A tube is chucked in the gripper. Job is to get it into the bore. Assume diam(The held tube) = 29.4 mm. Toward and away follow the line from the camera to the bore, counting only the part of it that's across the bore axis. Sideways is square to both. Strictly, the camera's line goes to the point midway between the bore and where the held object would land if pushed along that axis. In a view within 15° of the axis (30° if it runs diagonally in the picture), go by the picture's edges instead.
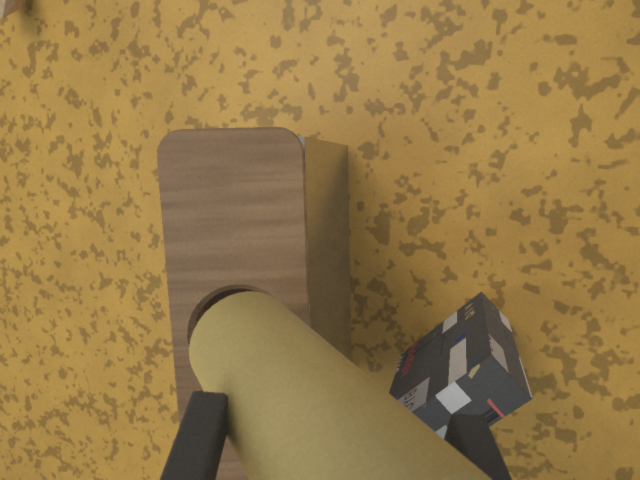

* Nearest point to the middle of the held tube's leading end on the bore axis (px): (230, 360)
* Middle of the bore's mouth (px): (240, 335)
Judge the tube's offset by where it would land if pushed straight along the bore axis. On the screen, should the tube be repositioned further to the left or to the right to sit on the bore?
It should be repositioned further to the left.
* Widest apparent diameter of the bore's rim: 95 px
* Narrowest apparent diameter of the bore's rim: 90 px
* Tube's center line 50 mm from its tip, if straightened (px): (197, 461)
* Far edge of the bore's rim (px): (223, 377)
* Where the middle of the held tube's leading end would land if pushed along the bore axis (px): (252, 319)
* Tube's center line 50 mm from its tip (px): (338, 460)
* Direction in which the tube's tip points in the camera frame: [-0.49, -0.22, 0.84]
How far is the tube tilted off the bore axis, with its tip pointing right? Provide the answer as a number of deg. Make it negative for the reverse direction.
-28
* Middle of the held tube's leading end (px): (243, 342)
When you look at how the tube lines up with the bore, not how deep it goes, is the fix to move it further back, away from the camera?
Yes
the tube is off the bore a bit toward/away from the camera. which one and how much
toward, 6.3 mm
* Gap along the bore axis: 18.7 mm
